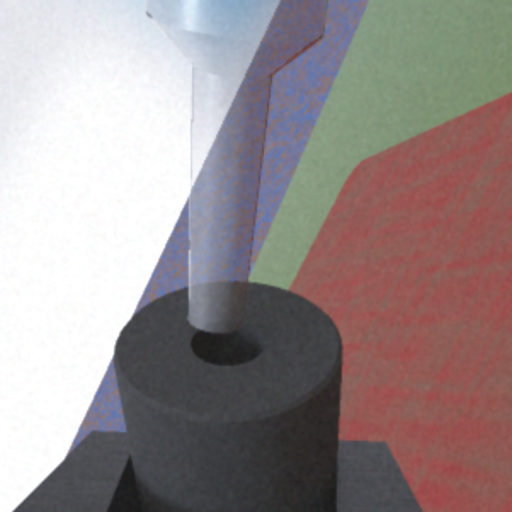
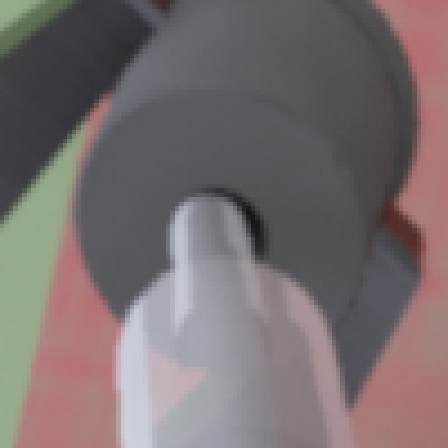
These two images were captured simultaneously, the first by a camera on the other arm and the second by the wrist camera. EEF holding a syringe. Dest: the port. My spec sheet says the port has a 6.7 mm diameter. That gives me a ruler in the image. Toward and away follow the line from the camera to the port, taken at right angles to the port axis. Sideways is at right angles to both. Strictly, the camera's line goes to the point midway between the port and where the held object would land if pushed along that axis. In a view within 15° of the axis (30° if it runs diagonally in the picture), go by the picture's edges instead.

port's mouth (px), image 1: (228, 342)
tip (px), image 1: (215, 320)
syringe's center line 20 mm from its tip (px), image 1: (232, 69)
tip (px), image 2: (209, 230)
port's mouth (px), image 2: (219, 237)
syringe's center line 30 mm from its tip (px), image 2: (233, 413)
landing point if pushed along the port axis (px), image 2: (213, 219)
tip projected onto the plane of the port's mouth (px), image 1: (217, 337)
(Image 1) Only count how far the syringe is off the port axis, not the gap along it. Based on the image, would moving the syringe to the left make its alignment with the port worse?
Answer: Yes
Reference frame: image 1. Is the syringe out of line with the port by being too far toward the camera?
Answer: No
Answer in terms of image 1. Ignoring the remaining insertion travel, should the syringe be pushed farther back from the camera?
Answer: No.
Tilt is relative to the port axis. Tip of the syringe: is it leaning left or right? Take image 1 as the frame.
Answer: Left.
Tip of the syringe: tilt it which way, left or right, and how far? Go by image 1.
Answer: 8° to the right
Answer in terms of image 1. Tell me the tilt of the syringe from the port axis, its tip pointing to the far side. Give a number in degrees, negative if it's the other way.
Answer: -10
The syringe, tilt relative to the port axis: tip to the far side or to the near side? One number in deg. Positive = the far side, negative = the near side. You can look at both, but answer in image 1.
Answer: -10
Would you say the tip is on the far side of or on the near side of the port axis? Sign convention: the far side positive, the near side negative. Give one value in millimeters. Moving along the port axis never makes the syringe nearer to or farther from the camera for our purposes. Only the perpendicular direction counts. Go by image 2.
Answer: -0.9
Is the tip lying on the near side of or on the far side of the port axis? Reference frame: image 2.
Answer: near side
